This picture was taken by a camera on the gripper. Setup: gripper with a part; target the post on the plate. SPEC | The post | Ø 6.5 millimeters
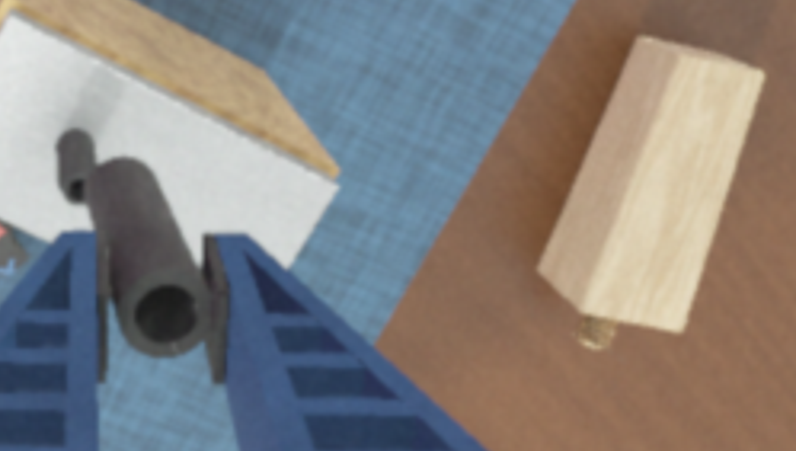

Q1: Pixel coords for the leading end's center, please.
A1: (121, 191)

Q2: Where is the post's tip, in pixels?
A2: (79, 190)

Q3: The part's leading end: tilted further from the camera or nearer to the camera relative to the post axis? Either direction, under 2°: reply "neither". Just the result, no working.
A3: neither

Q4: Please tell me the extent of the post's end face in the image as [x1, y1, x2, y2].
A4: [61, 173, 97, 206]

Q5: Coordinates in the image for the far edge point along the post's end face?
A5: (81, 206)

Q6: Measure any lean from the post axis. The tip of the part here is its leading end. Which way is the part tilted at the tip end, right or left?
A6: Left

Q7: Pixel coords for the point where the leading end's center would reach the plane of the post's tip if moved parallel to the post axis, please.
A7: (118, 176)

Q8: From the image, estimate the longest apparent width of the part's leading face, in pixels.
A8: 76 px

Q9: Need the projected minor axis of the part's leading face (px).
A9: 71 px

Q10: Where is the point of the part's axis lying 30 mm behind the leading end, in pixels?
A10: (154, 282)

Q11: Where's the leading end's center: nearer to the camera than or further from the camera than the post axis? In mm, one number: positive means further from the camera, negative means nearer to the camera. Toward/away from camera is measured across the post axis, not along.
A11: -1

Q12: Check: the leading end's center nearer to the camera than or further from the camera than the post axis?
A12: nearer

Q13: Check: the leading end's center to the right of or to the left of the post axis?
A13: right

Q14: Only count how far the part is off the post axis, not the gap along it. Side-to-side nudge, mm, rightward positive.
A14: -6 mm
